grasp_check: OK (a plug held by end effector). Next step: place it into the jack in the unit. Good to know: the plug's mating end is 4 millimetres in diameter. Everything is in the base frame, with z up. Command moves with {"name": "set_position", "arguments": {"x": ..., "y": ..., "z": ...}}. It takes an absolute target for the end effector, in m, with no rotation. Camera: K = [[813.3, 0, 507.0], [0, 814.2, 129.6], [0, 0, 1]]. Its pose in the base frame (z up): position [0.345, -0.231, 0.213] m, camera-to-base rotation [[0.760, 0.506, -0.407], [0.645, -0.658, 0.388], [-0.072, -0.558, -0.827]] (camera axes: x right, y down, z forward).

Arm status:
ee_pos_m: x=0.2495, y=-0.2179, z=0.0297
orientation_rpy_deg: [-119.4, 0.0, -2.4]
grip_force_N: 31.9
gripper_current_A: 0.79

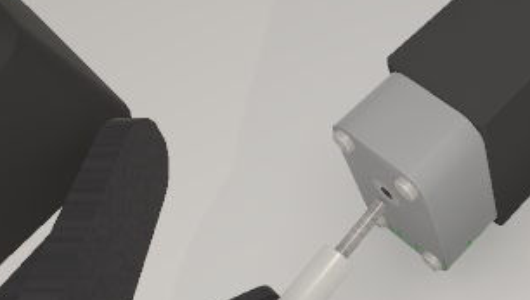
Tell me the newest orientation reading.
[-119.4, 0.0, -2.4]
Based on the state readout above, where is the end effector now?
x=0.2495, y=-0.2179, z=0.0297
